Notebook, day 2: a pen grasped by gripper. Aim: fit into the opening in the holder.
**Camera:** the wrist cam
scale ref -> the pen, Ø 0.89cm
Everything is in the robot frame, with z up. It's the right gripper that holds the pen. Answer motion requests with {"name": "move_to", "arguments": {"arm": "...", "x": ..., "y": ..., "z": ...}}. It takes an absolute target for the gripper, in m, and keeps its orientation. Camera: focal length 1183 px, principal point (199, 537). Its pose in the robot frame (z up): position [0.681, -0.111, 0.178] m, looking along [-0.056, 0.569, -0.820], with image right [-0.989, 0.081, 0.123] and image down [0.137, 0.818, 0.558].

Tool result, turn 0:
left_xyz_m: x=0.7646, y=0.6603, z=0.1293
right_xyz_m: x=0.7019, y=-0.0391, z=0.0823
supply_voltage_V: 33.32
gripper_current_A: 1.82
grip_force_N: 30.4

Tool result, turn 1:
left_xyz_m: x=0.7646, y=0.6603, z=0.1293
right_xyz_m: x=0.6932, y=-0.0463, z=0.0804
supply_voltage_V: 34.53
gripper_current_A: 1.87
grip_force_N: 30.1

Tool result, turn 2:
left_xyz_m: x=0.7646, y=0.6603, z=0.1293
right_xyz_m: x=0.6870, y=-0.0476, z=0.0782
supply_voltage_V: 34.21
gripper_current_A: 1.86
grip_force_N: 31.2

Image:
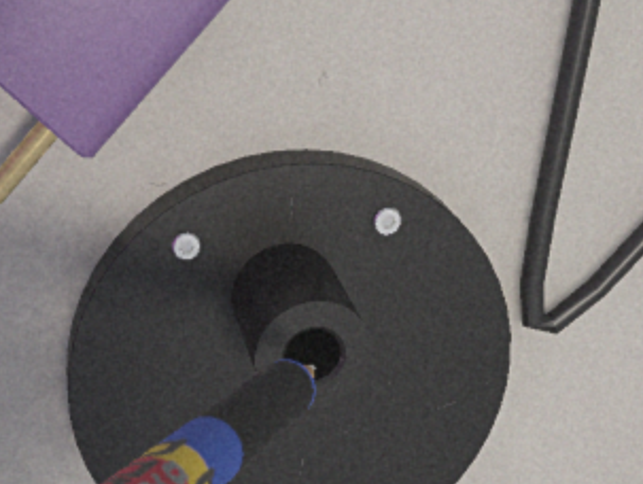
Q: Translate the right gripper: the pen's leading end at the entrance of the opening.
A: {"name": "move_to", "arguments": {"arm": "right", "x": 0.6838, "y": -0.0420, "z": 0.0634}}
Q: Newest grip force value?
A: 31.2 N
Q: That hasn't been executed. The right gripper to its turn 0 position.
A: {"name": "move_to", "arguments": {"arm": "right", "x": 0.7019, "y": -0.0391, "z": 0.0823}}
